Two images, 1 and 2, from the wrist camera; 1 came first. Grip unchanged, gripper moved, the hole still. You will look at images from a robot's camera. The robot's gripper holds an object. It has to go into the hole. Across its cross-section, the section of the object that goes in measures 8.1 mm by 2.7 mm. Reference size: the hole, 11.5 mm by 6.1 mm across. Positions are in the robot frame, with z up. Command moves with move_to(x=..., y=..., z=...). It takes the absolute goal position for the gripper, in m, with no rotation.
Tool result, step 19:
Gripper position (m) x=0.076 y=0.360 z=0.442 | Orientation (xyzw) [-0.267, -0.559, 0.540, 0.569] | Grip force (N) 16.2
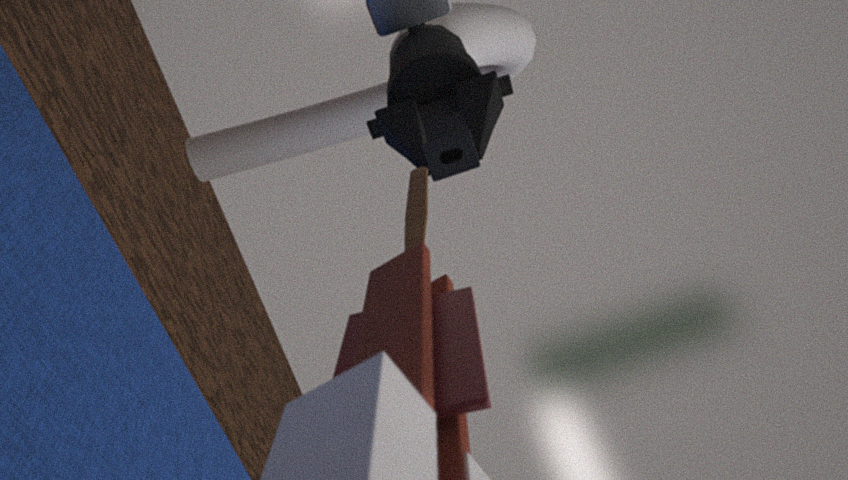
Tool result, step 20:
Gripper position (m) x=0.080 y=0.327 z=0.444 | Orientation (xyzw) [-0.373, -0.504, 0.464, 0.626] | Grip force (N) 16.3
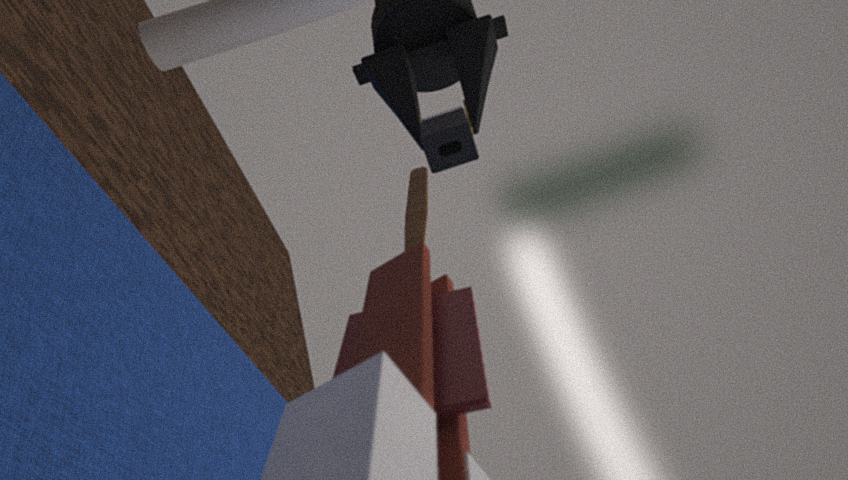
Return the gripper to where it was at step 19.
move_to(x=0.076, y=0.360, z=0.442)
